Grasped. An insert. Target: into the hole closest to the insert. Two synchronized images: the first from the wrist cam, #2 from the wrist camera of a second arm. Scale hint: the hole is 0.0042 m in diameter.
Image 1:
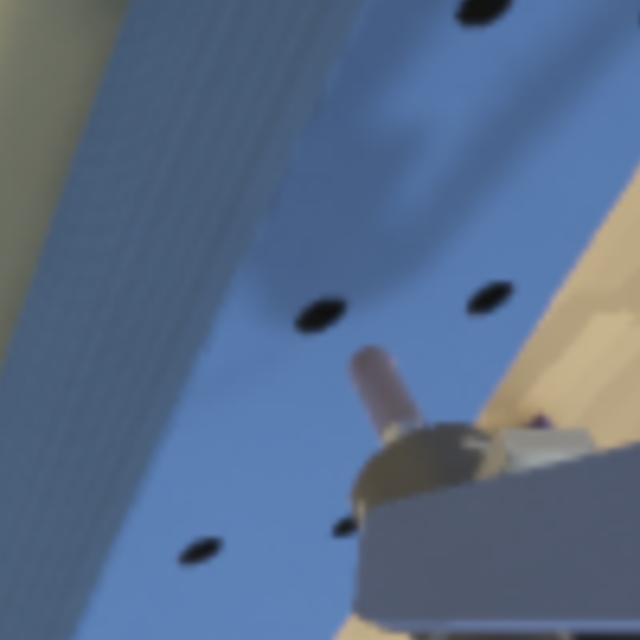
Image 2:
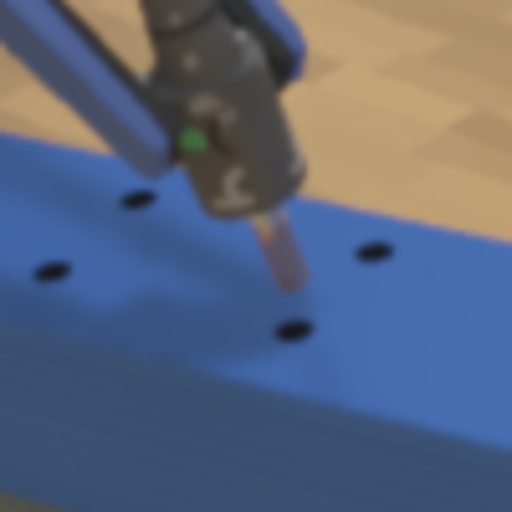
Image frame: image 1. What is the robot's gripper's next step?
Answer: Swing the insert's back end 2 degrees right and 12 degrees away from the camera, pivoting on its tip. Shift the insert 1.4 mm left and 0.9 mm towards the camera. Then slide it straight in.
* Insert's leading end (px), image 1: x=367, y=361
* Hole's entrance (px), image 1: x=321, y=315
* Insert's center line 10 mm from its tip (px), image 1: x=413, y=454
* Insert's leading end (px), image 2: x=294, y=282
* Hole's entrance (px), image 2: x=294, y=330
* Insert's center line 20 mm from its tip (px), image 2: x=227, y=124
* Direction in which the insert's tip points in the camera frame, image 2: [0.26, 0.75, 0.61]
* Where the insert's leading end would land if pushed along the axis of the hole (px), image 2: x=301, y=322
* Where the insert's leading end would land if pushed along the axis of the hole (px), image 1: x=340, y=312
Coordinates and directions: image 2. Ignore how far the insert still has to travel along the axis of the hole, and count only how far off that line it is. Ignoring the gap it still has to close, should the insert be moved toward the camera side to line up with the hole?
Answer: Yes
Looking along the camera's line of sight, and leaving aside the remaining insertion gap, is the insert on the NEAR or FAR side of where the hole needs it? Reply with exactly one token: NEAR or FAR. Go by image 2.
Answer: FAR
